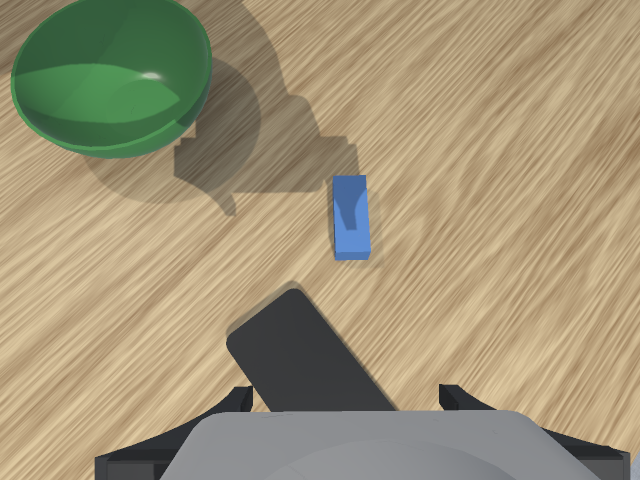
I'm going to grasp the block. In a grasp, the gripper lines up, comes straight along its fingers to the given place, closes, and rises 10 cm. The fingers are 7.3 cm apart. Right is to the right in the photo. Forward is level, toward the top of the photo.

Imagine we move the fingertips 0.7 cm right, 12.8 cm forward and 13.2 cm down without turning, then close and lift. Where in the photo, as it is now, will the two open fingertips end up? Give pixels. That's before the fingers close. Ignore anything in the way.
[296, 220] and [388, 219]

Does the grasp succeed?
Yes

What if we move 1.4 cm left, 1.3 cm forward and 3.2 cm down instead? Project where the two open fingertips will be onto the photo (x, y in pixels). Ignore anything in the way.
[235, 363] and [388, 362]

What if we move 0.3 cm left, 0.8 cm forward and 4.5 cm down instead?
[261, 376] and [407, 375]
